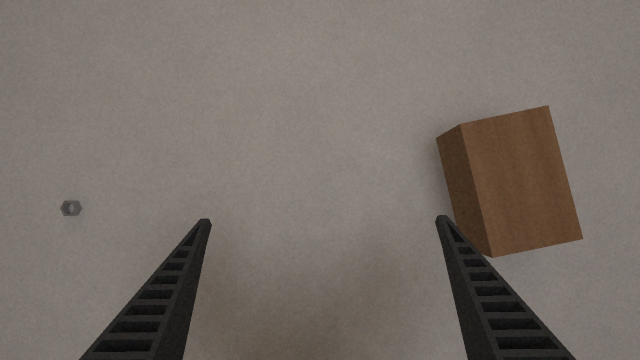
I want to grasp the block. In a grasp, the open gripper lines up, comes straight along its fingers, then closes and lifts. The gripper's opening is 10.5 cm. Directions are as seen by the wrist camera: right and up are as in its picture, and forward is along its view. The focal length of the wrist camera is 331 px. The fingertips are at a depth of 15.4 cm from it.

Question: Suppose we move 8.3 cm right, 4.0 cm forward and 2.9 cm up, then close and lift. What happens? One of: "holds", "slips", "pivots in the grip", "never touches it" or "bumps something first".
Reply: holds

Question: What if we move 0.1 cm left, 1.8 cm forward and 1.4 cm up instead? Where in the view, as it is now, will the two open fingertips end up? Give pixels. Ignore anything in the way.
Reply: (220, 190) and (422, 187)

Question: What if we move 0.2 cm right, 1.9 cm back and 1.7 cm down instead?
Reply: (201, 268) and (458, 265)

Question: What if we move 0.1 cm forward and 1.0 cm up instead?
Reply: (211, 201) and (435, 197)

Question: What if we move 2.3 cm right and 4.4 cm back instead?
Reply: (236, 238) and (551, 234)

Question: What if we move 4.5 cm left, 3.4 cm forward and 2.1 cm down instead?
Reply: (151, 251) and (334, 248)

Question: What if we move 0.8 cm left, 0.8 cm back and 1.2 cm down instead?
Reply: (187, 251) and (424, 248)
